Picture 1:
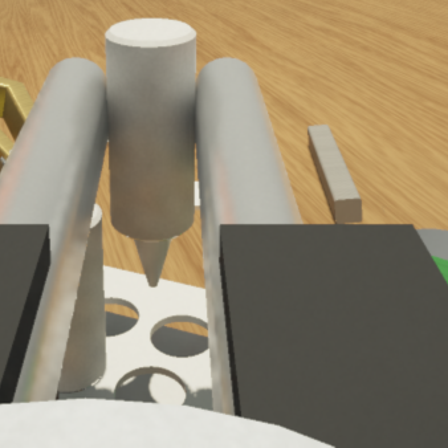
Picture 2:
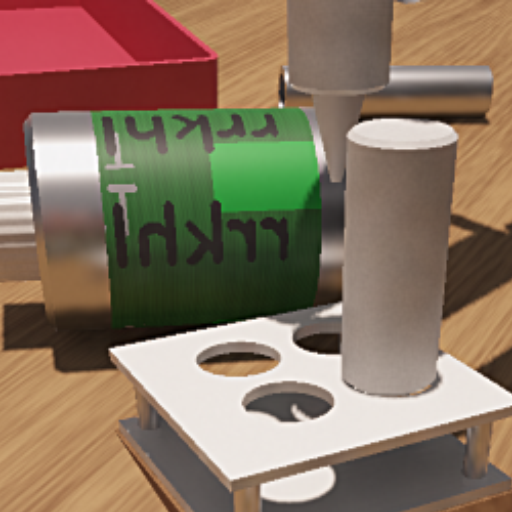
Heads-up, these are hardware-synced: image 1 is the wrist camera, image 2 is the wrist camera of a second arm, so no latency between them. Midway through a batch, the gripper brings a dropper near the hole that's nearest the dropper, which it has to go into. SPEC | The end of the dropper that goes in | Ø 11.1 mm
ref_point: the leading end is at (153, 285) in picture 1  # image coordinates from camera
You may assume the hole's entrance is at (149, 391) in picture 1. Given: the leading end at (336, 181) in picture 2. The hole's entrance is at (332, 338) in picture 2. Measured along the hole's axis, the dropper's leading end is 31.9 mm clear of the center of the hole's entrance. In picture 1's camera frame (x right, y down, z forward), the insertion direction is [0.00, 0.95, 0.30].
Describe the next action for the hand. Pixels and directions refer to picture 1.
It's lined up and straight, so slide it straight in.
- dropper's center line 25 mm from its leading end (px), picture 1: (152, 189)
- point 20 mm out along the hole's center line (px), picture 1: (149, 323)
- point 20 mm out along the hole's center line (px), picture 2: (334, 244)
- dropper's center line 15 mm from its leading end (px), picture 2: (338, 97)
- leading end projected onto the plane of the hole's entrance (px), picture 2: (333, 334)
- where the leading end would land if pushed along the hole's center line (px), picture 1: (154, 395)
